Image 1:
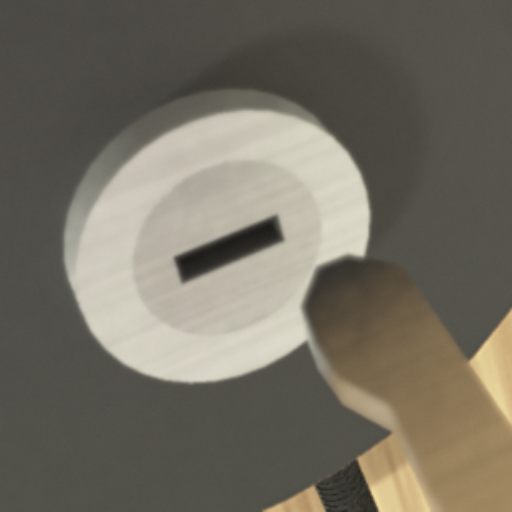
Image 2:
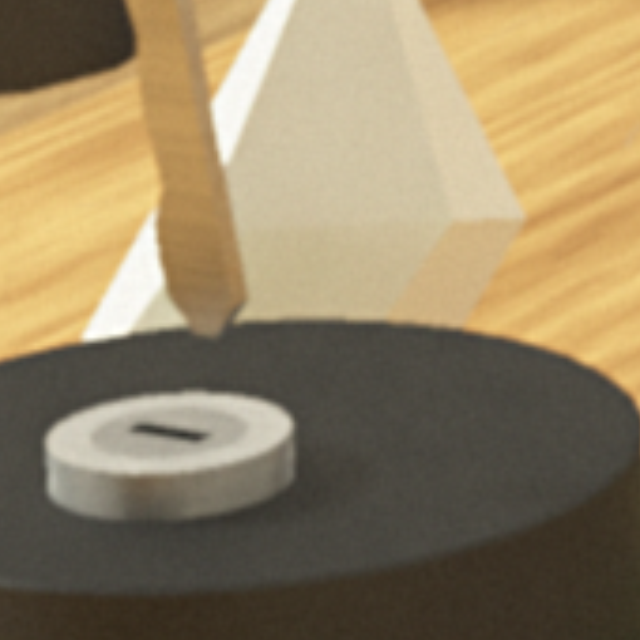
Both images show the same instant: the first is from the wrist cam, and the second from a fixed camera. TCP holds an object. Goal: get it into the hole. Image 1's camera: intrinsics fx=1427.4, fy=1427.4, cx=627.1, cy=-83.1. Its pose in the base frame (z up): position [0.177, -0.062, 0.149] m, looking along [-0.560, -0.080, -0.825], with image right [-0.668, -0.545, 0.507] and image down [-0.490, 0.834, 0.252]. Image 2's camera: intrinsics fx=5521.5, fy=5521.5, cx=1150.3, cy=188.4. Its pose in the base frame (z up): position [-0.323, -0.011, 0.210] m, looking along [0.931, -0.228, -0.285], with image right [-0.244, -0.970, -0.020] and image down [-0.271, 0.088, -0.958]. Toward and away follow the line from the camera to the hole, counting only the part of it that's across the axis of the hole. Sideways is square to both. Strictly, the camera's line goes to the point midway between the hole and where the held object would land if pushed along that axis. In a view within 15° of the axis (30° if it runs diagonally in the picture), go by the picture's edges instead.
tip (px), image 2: (212, 330)
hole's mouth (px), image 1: (230, 248)
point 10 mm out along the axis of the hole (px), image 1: (273, 316)
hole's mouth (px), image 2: (169, 432)
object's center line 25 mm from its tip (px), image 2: (161, 58)
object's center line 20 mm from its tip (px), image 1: (465, 483)
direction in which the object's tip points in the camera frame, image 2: [0.10, 0.90, 0.42]
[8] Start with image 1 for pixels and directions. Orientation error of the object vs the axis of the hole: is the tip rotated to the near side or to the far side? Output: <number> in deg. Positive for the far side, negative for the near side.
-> -9
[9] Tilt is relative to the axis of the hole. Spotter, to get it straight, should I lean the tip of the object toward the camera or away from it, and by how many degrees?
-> Away from the camera, 9°
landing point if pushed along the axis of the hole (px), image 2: (220, 436)
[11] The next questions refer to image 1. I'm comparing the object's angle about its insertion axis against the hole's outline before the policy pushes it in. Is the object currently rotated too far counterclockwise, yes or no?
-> No.
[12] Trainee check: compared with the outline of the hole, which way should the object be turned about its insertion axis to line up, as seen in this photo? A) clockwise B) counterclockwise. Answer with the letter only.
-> B
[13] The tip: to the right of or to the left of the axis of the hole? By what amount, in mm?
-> right, 4.7 mm
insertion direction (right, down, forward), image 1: [-0.51, -0.25, 0.82]
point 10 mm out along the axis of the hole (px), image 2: (160, 320)
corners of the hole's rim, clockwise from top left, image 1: (172, 256), (277, 213), (285, 240), (181, 284)
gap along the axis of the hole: 9.5 mm
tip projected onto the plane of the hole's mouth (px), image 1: (289, 211)
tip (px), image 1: (334, 271)
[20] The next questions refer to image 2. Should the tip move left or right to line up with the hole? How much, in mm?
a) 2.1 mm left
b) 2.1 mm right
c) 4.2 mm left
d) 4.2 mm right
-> c
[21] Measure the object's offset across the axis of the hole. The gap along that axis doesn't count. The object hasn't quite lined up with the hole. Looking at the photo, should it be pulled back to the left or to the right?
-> It should be pulled back to the left.
